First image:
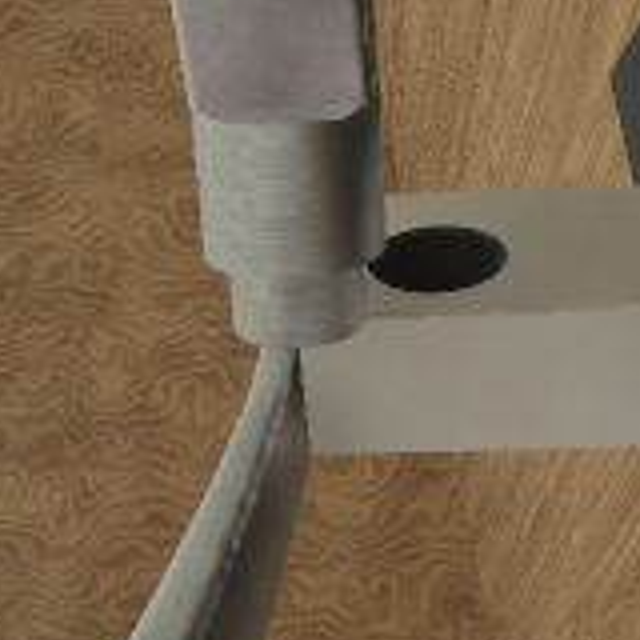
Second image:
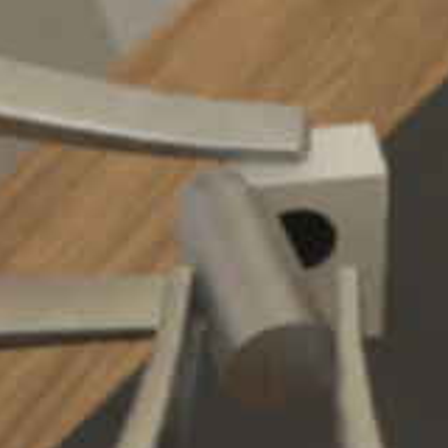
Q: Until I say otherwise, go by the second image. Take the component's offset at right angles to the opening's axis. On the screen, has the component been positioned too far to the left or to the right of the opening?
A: It has been positioned too far to the left.
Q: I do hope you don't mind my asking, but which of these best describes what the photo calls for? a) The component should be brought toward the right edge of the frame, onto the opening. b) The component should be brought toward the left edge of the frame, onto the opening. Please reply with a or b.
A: a
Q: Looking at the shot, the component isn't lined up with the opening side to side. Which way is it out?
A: Left
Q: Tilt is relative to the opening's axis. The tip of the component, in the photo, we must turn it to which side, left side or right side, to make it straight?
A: right
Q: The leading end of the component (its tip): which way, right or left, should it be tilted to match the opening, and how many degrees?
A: Right, 9.7°
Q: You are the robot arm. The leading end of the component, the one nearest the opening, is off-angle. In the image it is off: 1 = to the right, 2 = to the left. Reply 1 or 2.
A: 2
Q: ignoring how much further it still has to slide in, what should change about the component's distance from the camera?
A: make it farther
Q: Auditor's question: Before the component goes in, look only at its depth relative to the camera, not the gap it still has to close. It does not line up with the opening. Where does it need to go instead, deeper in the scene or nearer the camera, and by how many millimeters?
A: Deeper in the scene, 13 mm
